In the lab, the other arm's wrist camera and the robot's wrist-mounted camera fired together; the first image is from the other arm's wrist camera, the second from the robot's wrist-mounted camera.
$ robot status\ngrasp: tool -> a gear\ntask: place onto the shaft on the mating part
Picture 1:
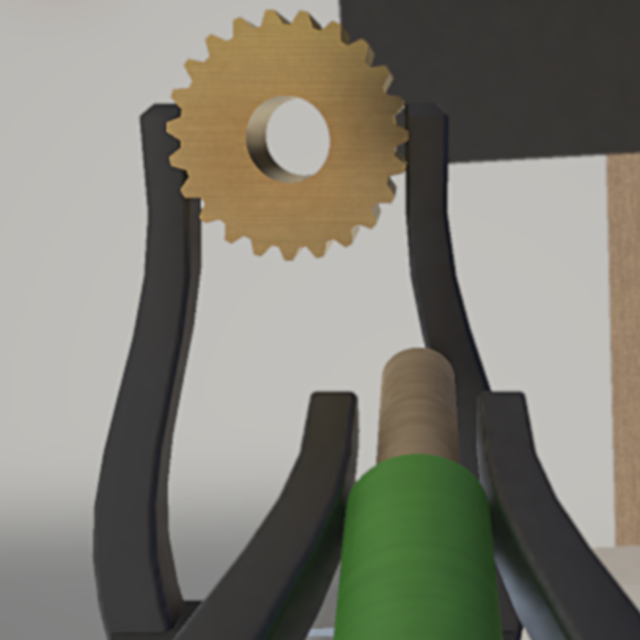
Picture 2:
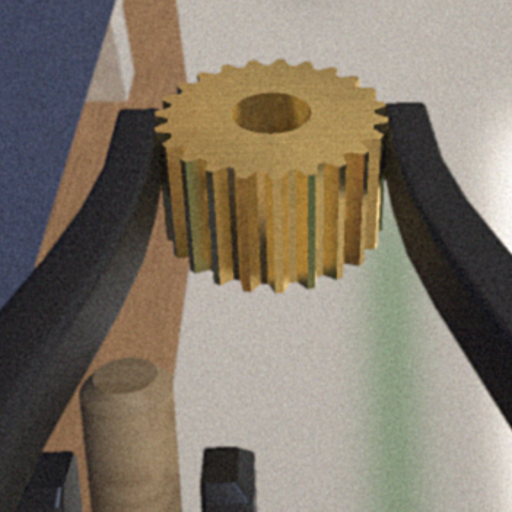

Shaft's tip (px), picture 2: [125, 375]
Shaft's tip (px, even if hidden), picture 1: [417, 374]

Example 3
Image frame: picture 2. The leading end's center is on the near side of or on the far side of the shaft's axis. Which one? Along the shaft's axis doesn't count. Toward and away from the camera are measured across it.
Far side

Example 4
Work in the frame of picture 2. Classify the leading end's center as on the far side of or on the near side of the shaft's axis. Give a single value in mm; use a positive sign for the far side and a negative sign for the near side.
+37
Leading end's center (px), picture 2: [273, 219]
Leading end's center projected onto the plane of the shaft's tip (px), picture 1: [283, 149]
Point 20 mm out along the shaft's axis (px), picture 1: [417, 323]
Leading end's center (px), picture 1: [287, 139]
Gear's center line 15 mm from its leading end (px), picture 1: [298, 138]
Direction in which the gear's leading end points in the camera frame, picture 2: [0.02, 0.86, 0.52]

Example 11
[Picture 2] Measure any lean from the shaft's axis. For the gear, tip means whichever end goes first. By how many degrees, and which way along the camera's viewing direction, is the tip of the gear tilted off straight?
14° away from the camera

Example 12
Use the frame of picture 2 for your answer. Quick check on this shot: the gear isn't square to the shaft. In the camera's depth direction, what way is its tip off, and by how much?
Away from the camera, 14°
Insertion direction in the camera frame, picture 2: [0.03, 0.96, 0.29]
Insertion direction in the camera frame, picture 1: [0.00, 0.54, -0.84]

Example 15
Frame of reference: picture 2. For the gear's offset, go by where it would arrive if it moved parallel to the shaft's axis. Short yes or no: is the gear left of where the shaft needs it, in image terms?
No

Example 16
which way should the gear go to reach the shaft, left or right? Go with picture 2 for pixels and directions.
left
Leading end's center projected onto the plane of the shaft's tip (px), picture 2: [274, 246]
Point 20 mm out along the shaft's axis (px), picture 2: [113, 239]
